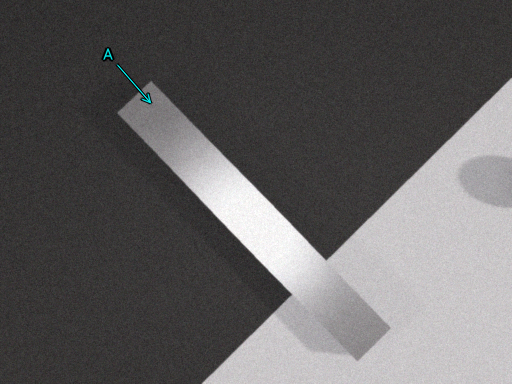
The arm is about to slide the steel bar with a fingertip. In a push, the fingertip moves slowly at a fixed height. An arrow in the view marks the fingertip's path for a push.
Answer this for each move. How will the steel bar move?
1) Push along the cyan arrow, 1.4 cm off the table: It slides along with almost no turn.
